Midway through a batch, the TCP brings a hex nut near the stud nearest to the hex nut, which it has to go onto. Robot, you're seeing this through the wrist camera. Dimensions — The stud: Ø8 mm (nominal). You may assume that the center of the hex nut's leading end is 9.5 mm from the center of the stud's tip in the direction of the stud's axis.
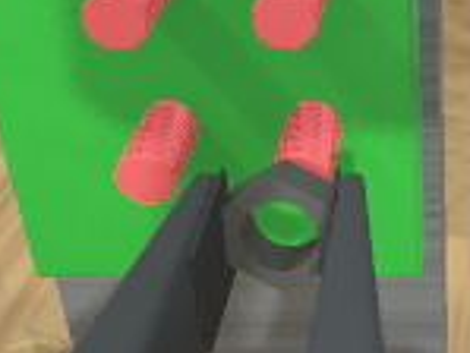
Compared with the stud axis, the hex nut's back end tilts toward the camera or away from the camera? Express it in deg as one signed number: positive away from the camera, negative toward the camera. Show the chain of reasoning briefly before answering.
If it were straight, the hex nut would be seen about 35° from end-on
It's seen about 26° from end-on
Its back end leans 35 - 26 = 9° toward the camera, so its leading end points away from the camera
Answer: -9
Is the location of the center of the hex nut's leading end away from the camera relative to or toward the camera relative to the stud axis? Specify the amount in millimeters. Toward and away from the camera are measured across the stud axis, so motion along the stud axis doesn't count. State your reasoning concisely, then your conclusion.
Leading end at (289, 213), stud at (300, 180)
Gap along the axis ≈ 9.5 mm
Pushed straight on, it lands at (299, 172)
Its miss has a component of 7.5 px toward the camera
Scale that way ≈ 6.45 px/mm
Offset = 7.5 / 6.45 = 1.2 mm
Answer: Toward, 1.2 mm
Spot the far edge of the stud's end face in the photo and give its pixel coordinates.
(294, 203)
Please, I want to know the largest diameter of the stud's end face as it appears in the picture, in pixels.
59 px
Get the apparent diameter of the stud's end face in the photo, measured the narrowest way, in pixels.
49 px
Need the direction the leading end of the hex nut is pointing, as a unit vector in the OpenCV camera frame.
[0.01, -0.38, 0.92]
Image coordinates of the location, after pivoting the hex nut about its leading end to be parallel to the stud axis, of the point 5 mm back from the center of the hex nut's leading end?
(283, 236)
